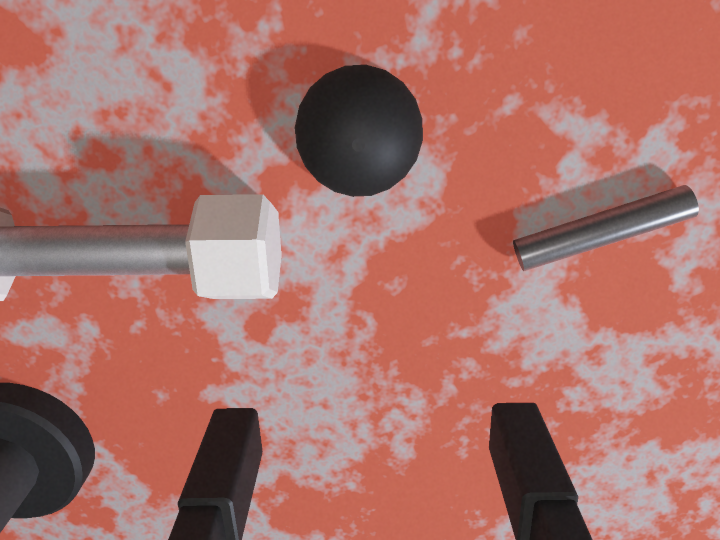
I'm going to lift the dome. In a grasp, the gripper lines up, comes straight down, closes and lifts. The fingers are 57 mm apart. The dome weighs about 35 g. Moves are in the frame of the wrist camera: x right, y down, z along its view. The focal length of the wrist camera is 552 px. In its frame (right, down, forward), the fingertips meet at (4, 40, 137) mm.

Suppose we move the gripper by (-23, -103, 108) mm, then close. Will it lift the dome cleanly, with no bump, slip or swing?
No.
